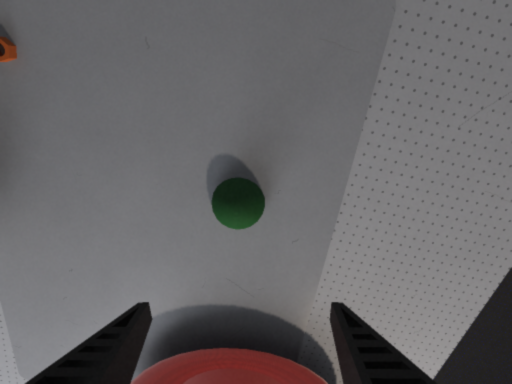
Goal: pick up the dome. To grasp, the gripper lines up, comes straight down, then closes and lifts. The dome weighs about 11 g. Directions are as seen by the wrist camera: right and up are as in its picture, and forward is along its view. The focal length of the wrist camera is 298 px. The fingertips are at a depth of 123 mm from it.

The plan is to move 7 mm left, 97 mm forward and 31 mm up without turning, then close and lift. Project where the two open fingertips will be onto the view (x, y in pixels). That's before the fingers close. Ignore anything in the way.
[187, 217] and [287, 216]

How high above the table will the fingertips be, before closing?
14 mm

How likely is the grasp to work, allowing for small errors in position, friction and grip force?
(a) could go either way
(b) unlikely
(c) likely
b

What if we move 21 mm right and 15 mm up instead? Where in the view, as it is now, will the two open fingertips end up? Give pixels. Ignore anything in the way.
[201, 275] and [381, 274]
